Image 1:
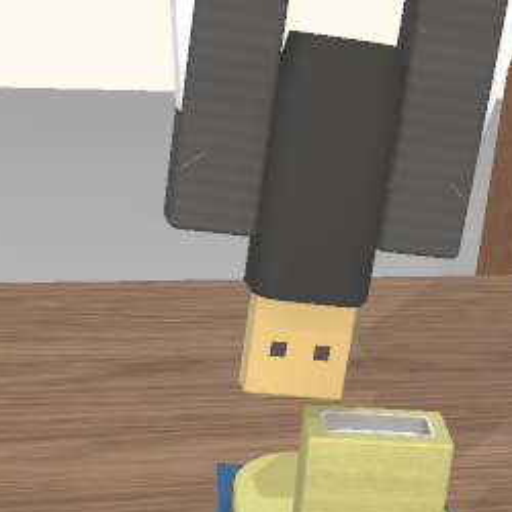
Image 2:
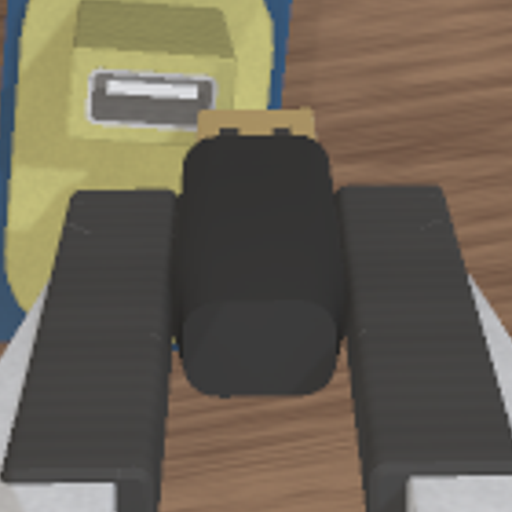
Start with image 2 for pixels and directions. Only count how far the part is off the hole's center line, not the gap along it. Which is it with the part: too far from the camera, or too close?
Too far from the camera, 4.1 mm.
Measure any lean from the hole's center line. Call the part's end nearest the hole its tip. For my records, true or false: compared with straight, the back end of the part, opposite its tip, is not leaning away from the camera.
False
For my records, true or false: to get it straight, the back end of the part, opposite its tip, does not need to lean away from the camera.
True
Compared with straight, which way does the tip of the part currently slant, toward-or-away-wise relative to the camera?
Toward the camera
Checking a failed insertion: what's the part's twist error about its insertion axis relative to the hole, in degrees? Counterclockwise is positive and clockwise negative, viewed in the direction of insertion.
7°
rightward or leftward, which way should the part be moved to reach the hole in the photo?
leftward
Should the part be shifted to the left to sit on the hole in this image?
Yes
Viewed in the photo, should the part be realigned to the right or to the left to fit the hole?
Left
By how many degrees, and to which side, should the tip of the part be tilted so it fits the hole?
6° to the left
